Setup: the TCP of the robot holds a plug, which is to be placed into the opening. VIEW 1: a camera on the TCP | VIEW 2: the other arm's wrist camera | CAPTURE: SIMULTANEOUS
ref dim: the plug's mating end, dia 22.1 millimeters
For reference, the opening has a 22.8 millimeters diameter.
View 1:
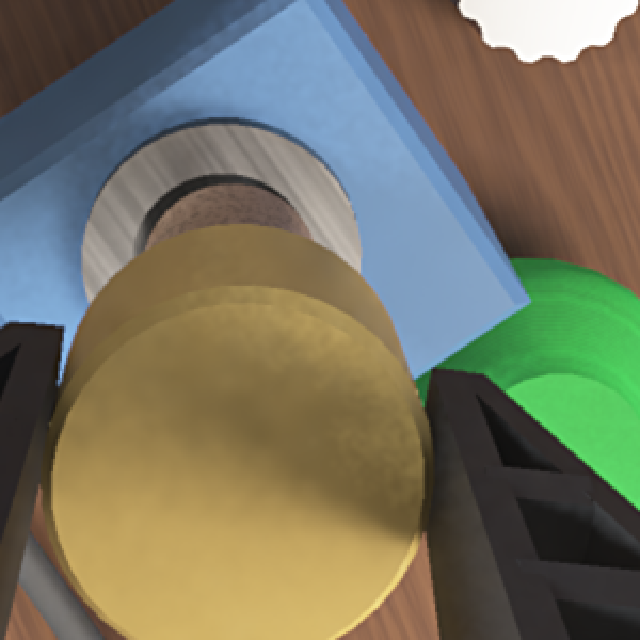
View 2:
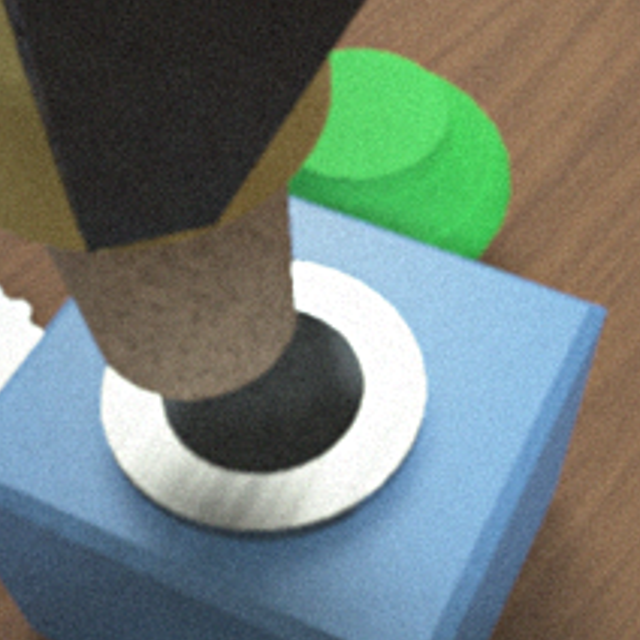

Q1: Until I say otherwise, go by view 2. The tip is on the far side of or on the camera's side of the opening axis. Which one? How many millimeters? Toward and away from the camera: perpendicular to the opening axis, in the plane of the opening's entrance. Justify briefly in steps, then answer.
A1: View 2: tip at (195,313), opening at (262,385)
View 1: tip at (230,270), opening at (222,260)
Let g be the gap along the axis, d the offset away from view 2's camera, and s the offset to the right in view 2
s ≈ -5.7 mm
In view 2 it looks 7.9 mm out along the axis: 0.56 g + 0.83 d + 0.03 s = 7.9
In view 1 it looks 1.0 mm across the axis (right is positive): 0.95 d - 0.31 s = 1.0
Solving: g = 15.6 mm, d = -0.8 mm
Answer: camera's side, 0.8 mm
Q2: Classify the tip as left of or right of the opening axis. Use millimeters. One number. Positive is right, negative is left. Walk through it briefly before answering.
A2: Tip at (195,313), opening at (262,385)
Gap along the axis ≈ 15.6 mm
Pushed straight in, it lands at (212,399)
Its miss has a component of 51.8 px left
Scale that way ≈ 9.14 px/mm
Offset = 51.8 / 9.14 = 5.7 mm
Answer: -5.7
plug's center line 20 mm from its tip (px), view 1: (234,351)
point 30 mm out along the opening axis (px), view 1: (219,385)
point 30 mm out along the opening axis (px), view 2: (238,198)
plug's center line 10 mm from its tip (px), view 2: (177,248)
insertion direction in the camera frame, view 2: [0.02, 0.54, 0.84]
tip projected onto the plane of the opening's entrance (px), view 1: (230,217)
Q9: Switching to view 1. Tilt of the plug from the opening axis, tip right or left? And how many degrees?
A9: left, 1°
